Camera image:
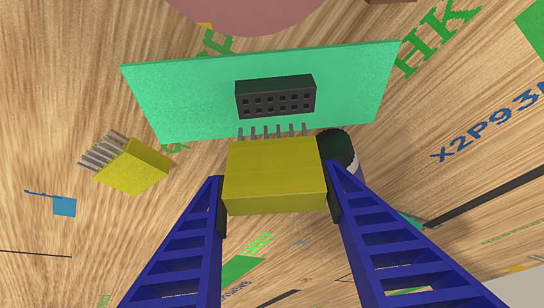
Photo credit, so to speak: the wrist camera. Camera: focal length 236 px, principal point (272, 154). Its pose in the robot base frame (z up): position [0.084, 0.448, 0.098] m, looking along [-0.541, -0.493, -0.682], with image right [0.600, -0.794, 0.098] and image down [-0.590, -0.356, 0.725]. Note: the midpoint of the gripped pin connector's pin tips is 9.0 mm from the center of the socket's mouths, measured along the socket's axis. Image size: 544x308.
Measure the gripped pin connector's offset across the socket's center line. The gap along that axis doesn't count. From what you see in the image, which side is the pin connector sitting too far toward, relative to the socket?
The left
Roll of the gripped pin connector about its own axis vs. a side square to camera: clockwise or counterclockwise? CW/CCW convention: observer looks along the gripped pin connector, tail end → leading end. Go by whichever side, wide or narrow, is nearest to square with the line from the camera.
Counterclockwise
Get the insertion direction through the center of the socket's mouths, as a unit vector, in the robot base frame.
[0.00, 0.00, -1.00]
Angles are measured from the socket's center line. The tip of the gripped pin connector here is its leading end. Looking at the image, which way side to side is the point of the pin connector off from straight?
Right
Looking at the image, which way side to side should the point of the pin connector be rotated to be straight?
Left
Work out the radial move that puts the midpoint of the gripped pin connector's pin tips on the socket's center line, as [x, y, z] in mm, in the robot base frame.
[6.9, 1.9, 0.0]
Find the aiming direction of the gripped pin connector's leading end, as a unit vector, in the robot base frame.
[0.05, -0.06, -1.00]
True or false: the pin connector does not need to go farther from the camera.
True
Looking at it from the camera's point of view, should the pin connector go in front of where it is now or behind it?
front
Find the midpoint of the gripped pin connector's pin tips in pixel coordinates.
(272, 131)
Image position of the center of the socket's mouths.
(276, 104)
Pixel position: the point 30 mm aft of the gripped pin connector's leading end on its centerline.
(274, 192)
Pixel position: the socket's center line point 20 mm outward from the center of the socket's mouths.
(282, 136)
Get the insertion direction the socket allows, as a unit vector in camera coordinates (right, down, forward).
[-0.10, -0.72, 0.68]
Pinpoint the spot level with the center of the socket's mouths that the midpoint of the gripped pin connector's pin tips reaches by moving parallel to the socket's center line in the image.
(270, 117)
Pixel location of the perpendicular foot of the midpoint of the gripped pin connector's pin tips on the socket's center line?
(279, 117)
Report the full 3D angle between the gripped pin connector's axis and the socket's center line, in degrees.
4°
